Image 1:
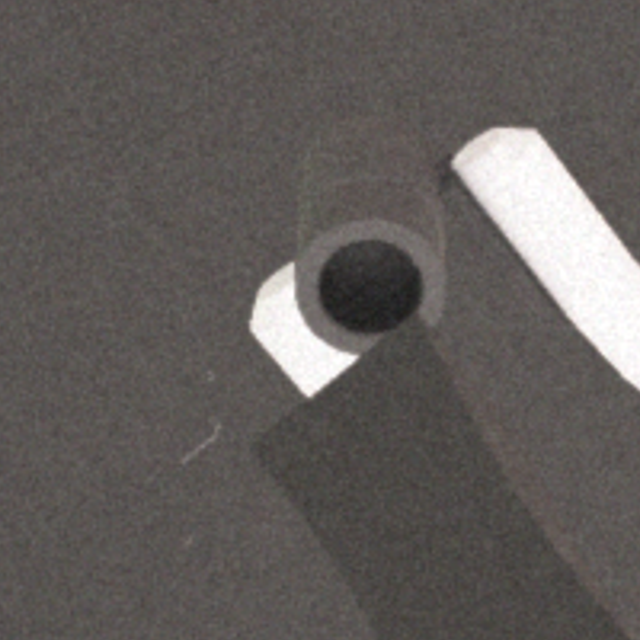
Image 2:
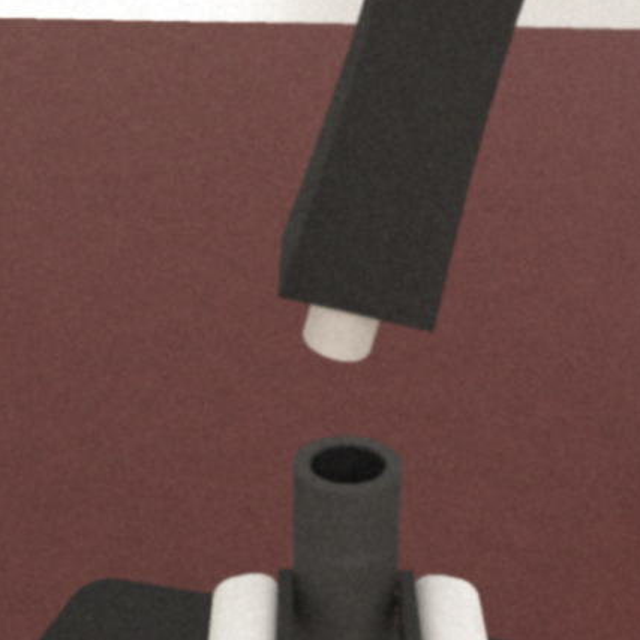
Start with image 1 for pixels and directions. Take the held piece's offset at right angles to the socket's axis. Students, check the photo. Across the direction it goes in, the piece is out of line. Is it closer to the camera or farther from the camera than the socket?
Farther
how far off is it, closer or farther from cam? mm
farther, 2.6 mm
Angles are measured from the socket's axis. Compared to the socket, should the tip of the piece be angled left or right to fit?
Right.
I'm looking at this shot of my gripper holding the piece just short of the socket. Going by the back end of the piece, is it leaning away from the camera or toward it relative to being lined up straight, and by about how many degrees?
Toward the camera, 6°
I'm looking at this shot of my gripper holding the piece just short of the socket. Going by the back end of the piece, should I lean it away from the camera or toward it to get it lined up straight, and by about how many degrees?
Away from the camera, 6°
